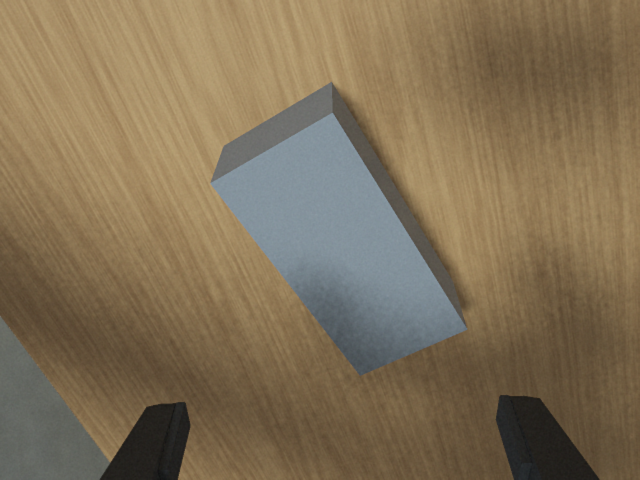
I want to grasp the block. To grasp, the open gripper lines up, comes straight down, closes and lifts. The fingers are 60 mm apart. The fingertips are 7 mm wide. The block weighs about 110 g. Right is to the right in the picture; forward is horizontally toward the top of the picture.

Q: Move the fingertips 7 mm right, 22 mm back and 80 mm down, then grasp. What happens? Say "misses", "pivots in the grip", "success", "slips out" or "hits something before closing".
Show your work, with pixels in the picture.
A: Open fingertips: [264, 273] and [449, 268]
Their height above the table: 36 mm
Way in: clear.
Between the pads: nothing. They close 6 mm short of it.
Answer: misses
